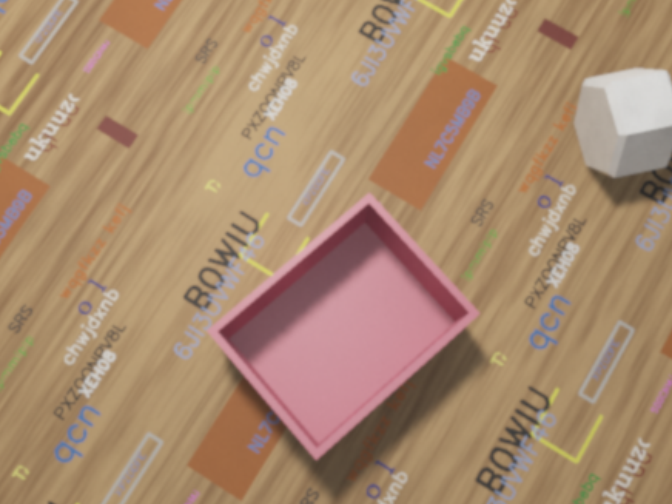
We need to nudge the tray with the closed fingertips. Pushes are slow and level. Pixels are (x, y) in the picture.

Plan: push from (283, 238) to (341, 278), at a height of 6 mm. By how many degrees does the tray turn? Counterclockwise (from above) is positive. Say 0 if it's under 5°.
-26
